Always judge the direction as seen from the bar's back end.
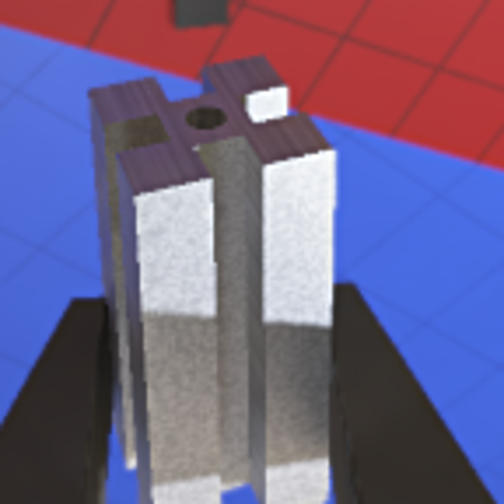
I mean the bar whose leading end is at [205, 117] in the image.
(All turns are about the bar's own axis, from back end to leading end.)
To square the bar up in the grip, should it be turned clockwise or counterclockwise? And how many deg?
17° counterclockwise
